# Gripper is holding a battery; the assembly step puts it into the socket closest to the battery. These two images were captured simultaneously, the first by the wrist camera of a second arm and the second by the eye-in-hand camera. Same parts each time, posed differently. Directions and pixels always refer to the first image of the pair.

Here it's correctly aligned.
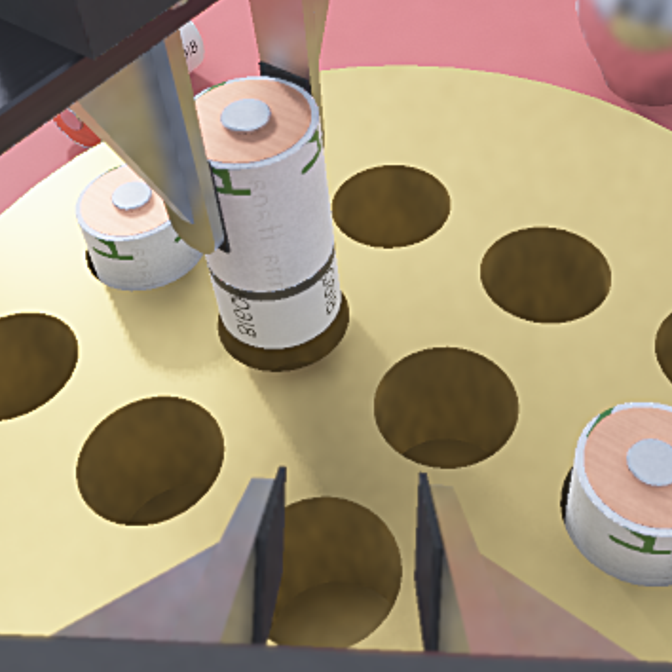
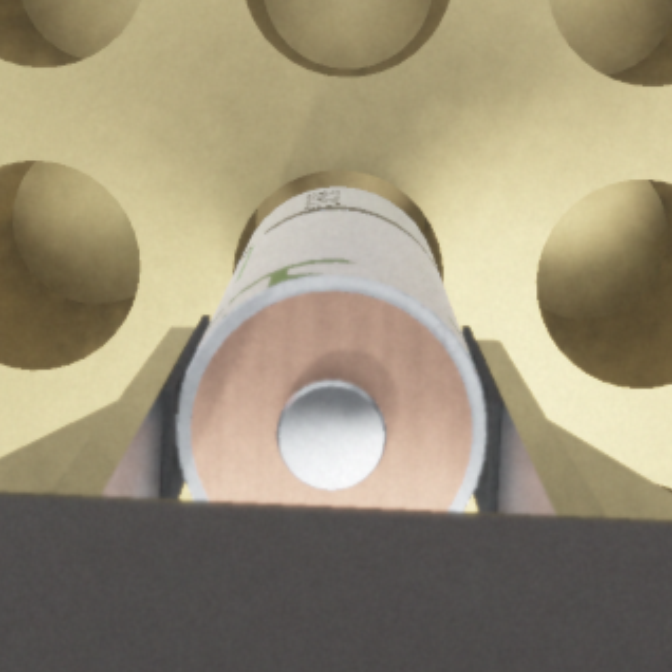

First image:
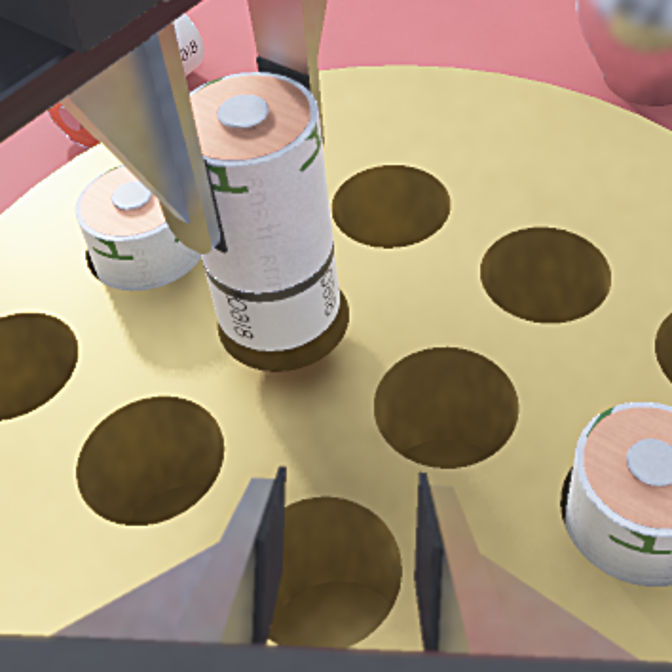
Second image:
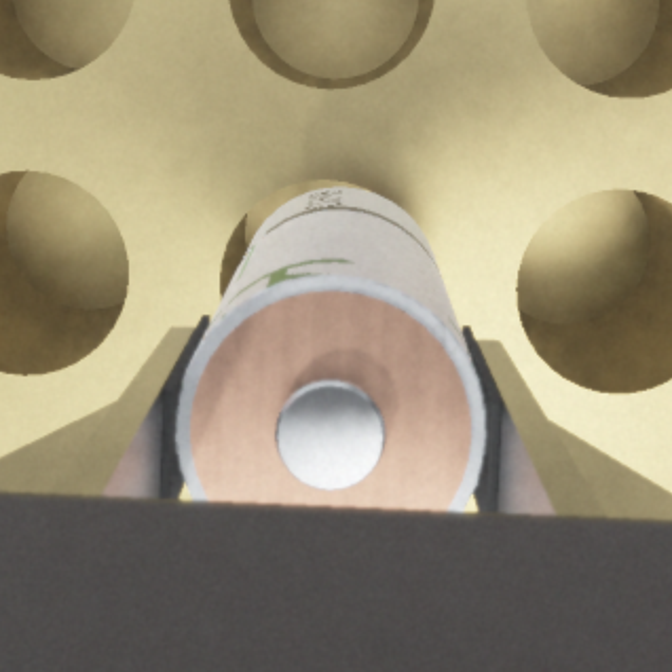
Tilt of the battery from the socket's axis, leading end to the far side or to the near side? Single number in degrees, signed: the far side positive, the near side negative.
0
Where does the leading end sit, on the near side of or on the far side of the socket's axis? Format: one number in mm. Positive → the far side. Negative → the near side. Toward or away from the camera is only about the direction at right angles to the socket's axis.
-3
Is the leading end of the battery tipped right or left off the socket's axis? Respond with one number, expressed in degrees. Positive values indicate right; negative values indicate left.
0

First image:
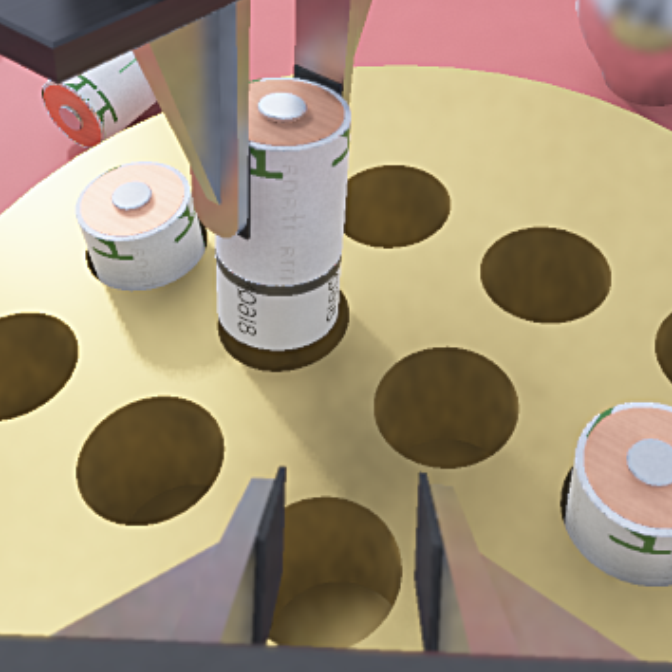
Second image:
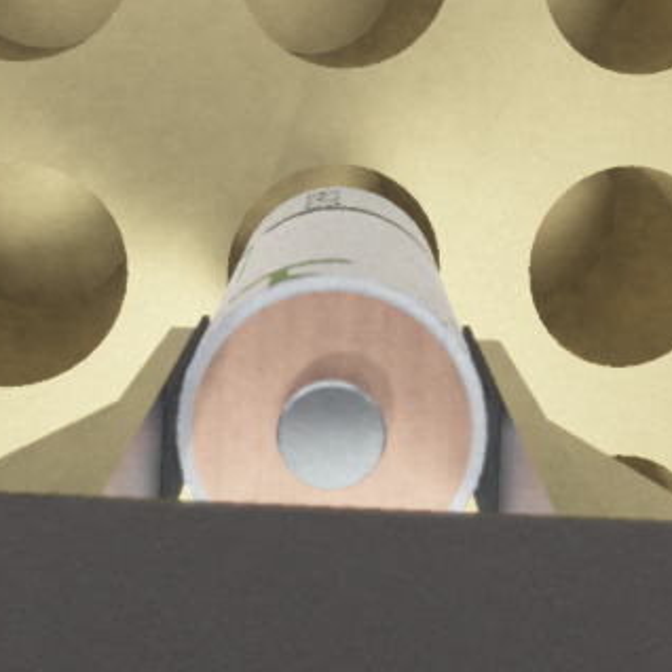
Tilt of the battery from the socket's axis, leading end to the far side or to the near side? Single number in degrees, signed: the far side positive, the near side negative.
-6
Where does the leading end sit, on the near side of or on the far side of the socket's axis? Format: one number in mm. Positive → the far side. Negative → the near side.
1
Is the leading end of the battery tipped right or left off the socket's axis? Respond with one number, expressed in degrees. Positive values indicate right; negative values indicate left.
-9

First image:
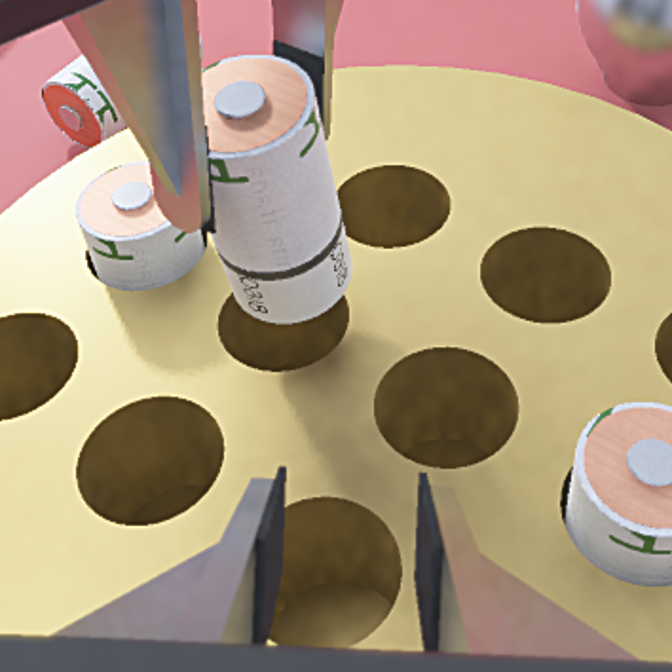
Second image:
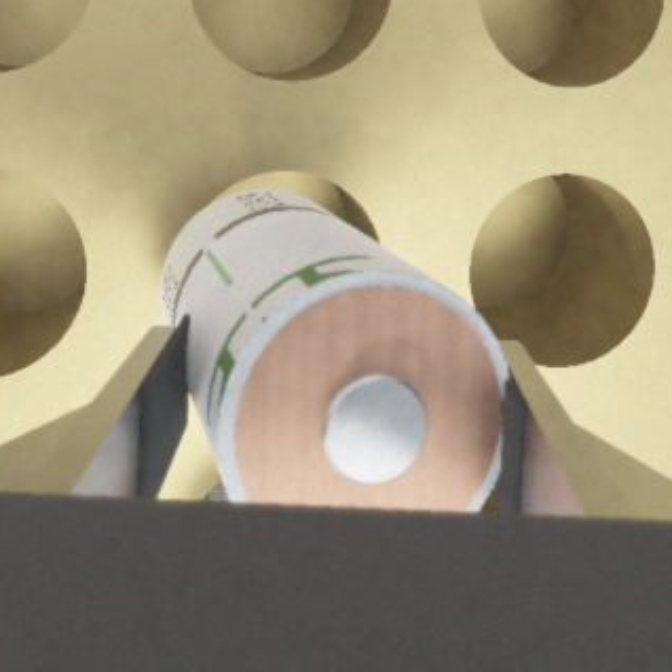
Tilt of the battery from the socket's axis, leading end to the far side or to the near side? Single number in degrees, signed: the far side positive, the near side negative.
5
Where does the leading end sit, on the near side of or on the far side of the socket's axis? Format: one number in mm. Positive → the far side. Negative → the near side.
3
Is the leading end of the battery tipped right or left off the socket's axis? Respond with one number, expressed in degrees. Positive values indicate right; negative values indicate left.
4
